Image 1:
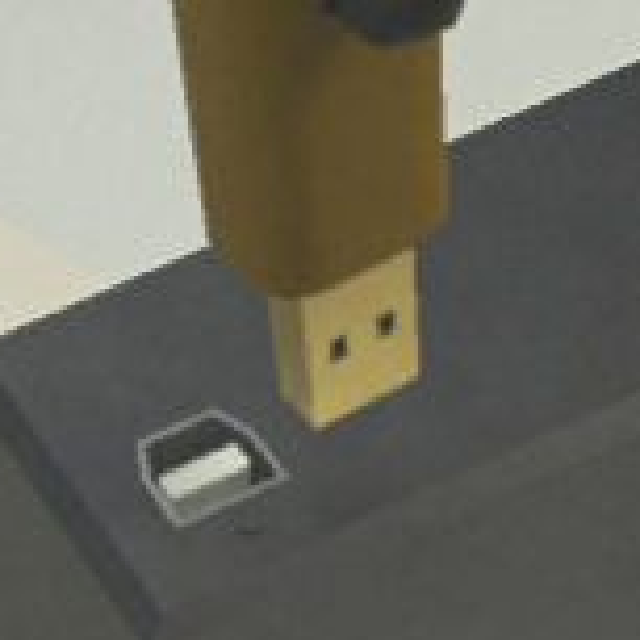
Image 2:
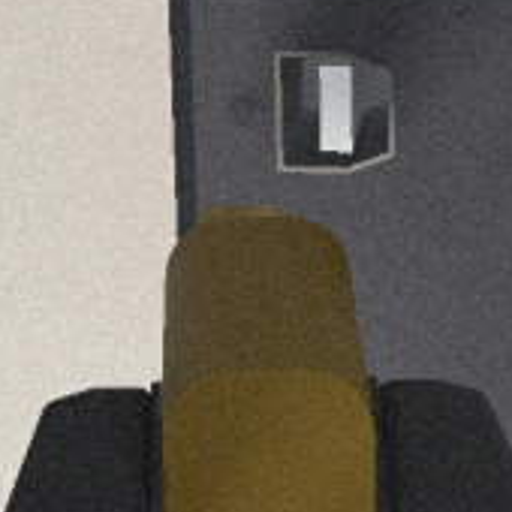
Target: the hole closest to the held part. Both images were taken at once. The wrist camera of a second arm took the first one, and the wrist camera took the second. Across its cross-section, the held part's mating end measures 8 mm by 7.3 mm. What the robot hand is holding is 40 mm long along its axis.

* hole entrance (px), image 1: [204, 463]
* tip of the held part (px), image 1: [339, 376]
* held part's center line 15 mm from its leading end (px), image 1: [321, 183]
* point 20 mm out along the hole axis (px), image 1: [210, 244]
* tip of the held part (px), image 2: [254, 258]
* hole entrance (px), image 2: [334, 112]
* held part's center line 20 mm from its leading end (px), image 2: [260, 358]
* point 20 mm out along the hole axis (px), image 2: [299, 219]
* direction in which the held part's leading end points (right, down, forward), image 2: [-0.01, -0.30, 0.96]
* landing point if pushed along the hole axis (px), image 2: [271, 211]
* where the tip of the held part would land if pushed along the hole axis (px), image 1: [329, 465]
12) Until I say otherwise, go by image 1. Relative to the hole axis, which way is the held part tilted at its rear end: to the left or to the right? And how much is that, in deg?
9° left
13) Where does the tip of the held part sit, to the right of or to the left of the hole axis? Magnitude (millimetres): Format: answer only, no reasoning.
9.0 mm right
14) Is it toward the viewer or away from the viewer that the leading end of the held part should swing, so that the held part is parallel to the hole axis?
away
